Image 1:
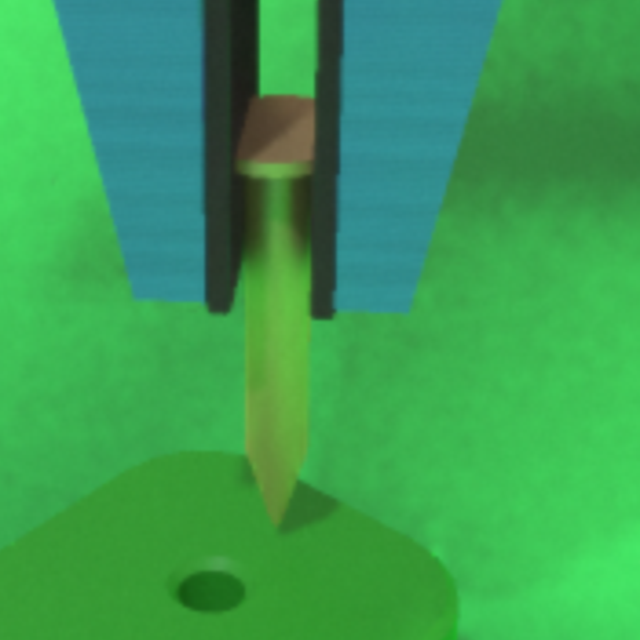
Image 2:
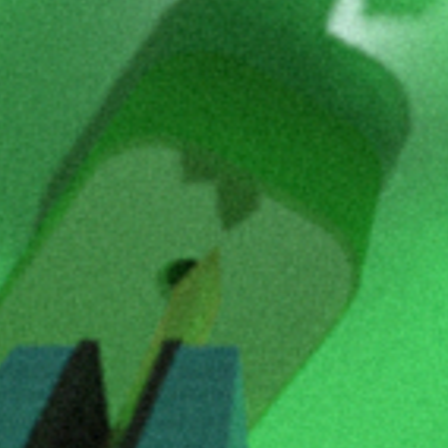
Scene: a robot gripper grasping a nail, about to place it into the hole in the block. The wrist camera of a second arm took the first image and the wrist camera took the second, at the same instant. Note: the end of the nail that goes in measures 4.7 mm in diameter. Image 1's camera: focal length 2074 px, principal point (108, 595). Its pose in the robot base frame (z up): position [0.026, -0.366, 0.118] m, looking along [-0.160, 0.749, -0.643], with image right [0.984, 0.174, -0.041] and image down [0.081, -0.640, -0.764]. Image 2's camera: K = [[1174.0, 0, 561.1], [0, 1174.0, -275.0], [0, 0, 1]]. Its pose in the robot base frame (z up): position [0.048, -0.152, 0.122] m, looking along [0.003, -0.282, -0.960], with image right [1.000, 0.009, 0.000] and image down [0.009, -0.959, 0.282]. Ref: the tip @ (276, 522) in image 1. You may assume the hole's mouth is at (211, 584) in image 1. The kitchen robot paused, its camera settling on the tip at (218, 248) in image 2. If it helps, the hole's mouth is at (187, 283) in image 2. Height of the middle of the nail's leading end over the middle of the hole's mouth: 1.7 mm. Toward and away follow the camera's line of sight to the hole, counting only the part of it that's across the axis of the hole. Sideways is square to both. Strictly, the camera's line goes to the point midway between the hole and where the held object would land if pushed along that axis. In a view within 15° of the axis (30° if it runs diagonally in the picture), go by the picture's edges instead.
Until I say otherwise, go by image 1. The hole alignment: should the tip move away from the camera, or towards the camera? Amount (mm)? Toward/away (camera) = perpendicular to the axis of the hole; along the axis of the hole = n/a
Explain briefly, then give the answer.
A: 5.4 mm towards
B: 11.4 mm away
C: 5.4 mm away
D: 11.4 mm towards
Image 1: tip at (276, 522), hole at (211, 584)
Image 2: tip at (218, 248), hole at (187, 283)
Let g be the gap along the axis, d the offset away from image 1's camera, and s the offset to the right in image 1
s ≈ 5.0 mm
In image 1 it looks 4.7 mm out along the axis: 0.77 g + 0.64 d - 0.01 s = 4.7
In image 2 it looks -4.0 mm out along the axis: 0.7 g - 0.62 d - 0.36 s = -4.0
Solving: g = 1.7 mm, d = 5.4 mm
Answer: A
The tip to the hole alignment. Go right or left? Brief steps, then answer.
Tip at (276, 522), hole at (211, 584)
Gap along the axis ≈ 1.7 mm
Pushed straight in, it lands at (276, 539)
Its miss has a component of 64.7 px right
Scale that way ≈ 13.06 px/mm
Offset = 64.7 / 13.06 = 5.0 mm
Answer: Left
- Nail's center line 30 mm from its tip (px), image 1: (277, 171)
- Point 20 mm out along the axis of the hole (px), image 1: (208, 364)
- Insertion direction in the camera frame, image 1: [0.04, 0.76, 0.64]
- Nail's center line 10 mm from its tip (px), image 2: (188, 319)
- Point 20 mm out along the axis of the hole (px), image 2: (120, 444)
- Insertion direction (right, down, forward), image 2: [0.00, -0.28, 0.96]
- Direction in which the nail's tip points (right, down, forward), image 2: [0.01, -0.26, 0.97]
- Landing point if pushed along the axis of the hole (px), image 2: (222, 237)
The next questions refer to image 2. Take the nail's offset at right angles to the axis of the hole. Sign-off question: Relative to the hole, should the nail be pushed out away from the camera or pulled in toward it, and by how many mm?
Out away from the camera, 7.2 mm
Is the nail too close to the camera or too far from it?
Too close
